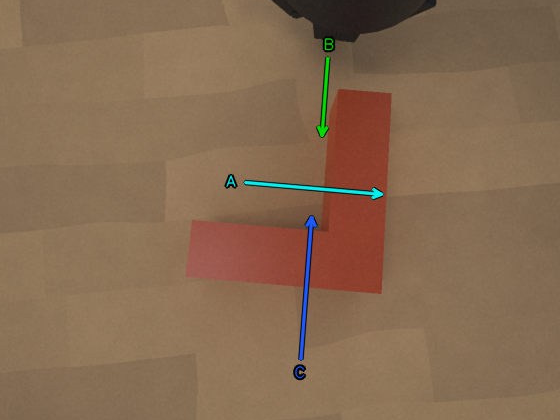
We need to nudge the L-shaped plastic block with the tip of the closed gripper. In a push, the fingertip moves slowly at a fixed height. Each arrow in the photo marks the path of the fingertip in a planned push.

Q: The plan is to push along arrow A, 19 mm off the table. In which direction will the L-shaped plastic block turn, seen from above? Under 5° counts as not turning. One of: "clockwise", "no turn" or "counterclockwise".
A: clockwise

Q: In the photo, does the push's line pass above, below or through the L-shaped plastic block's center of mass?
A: Above it

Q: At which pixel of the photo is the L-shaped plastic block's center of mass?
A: (315, 216)

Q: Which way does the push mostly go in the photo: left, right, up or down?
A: right

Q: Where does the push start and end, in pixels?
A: From (245, 182) to (381, 194)
